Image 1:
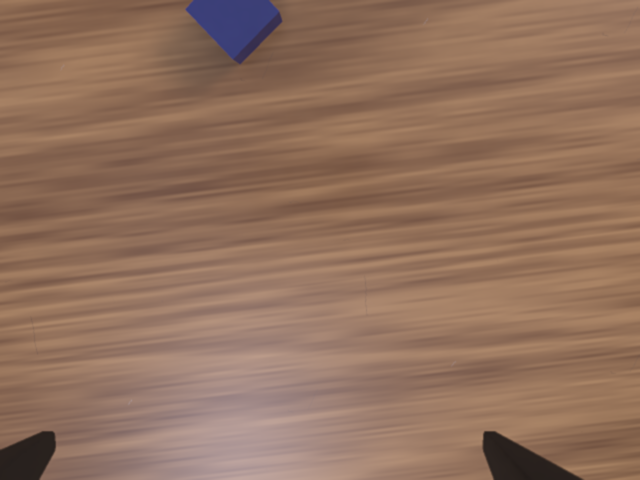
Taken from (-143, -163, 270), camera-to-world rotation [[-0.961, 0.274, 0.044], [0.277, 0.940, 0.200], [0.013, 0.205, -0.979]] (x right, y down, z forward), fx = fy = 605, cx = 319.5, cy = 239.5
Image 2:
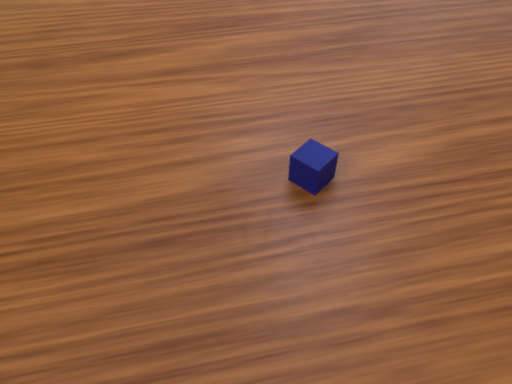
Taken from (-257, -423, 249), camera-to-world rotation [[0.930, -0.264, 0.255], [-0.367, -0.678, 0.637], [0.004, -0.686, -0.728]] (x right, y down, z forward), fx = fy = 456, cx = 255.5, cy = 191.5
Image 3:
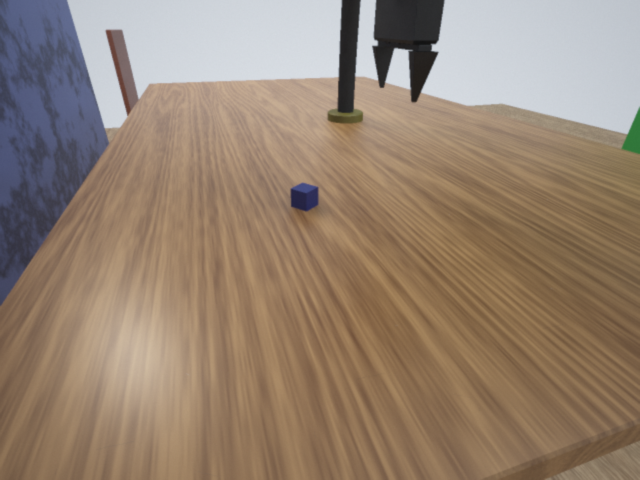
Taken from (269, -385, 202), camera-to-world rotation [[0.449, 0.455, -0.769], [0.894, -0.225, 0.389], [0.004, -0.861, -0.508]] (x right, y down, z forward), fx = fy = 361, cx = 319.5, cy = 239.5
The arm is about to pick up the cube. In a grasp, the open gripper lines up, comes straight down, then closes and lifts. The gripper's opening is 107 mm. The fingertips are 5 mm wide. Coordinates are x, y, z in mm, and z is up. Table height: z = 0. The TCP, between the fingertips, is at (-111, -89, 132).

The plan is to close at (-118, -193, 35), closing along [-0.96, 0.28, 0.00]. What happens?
The fingers miss it, and close on air.
